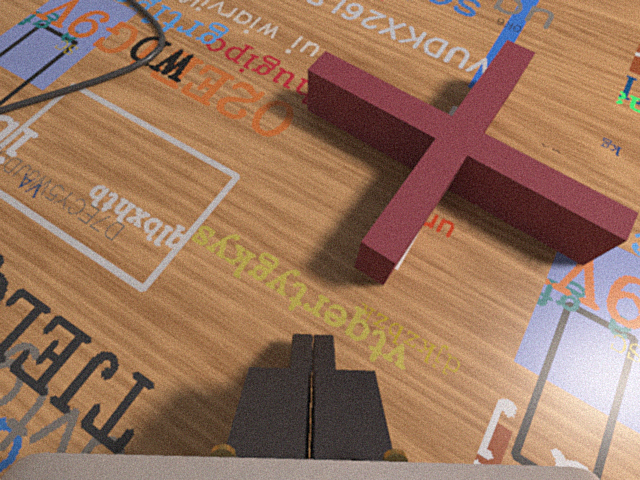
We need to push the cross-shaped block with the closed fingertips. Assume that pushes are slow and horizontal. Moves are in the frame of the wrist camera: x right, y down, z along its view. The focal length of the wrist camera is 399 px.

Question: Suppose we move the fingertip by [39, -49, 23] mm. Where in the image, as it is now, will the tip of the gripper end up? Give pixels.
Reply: [404, 218]

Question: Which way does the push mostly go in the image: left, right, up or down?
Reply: up

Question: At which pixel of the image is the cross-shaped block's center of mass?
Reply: [449, 154]

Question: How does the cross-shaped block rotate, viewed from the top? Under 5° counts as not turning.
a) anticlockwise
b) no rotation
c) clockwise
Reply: b
